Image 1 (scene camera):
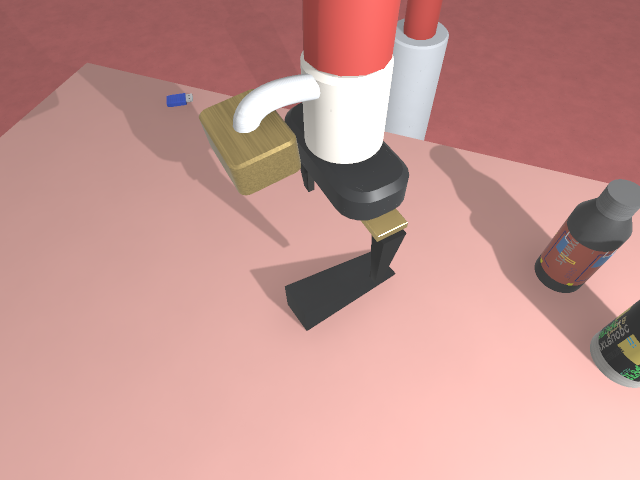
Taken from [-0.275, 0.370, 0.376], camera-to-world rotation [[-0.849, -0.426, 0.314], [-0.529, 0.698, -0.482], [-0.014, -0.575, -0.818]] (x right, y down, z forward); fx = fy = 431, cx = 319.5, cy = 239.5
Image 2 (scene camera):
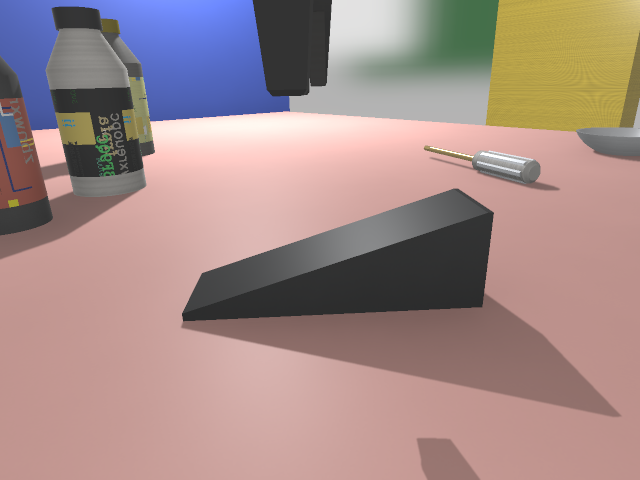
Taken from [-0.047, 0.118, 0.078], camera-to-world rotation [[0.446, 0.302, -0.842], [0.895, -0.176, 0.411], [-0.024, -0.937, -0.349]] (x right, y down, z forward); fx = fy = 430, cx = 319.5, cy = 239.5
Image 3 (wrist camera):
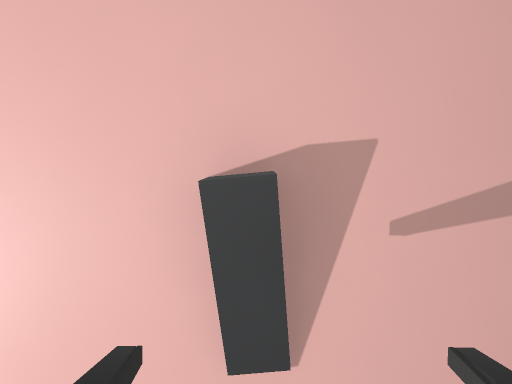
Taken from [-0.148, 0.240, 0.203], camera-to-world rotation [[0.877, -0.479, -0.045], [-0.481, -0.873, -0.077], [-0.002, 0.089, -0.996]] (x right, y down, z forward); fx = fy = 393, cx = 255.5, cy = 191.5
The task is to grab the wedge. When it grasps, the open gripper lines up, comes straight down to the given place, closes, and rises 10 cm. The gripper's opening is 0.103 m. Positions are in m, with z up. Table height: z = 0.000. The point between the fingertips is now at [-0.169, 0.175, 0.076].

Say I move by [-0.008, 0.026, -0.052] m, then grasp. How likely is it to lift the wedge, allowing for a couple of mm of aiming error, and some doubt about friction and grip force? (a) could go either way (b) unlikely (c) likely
a
